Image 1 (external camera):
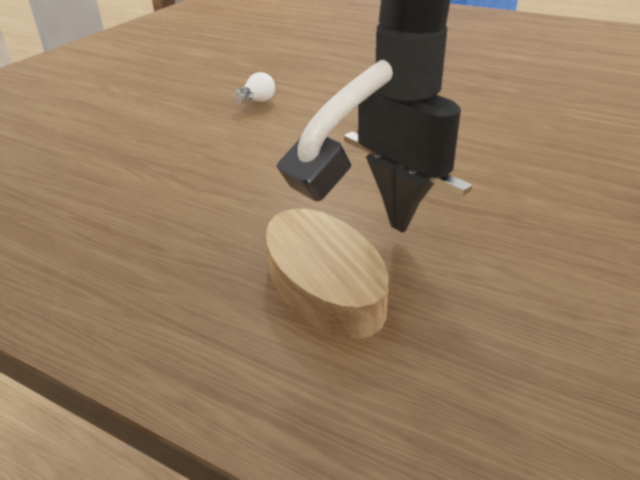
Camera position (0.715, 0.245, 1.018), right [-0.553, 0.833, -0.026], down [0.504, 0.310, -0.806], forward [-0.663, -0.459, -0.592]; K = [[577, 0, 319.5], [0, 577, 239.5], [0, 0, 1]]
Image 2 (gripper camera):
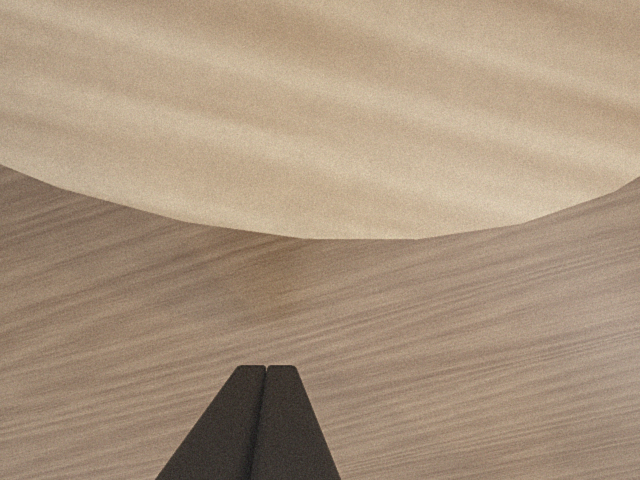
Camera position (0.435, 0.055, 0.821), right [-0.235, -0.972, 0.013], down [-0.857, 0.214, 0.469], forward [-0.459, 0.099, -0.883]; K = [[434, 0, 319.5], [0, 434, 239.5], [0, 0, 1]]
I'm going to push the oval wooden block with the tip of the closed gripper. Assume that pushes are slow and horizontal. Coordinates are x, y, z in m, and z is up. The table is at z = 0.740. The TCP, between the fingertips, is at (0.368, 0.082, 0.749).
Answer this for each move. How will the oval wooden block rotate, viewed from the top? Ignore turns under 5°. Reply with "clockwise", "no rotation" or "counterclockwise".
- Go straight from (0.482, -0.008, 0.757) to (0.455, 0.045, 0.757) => no rotation
